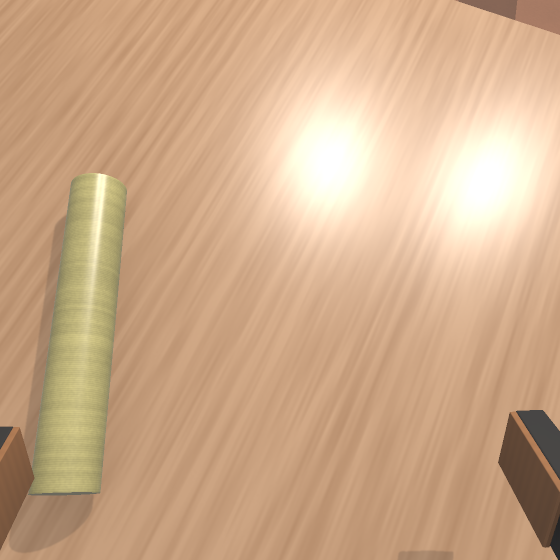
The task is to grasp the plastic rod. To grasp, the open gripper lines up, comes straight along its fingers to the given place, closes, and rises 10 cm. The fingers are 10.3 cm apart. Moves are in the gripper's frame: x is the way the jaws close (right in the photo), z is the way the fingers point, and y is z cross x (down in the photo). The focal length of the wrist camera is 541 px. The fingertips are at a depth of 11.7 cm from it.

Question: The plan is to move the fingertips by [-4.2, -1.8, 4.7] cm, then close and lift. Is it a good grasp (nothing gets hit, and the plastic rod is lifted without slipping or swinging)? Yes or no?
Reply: Yes

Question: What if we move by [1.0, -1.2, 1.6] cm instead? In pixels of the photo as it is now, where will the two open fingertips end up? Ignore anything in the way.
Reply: [88, 361] and [527, 348]
